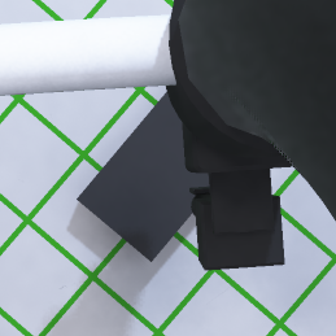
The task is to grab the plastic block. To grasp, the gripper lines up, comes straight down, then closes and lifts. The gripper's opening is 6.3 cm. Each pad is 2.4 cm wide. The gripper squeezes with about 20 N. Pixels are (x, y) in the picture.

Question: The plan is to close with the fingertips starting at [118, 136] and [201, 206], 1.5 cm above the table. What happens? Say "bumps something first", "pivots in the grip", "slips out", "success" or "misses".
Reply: success
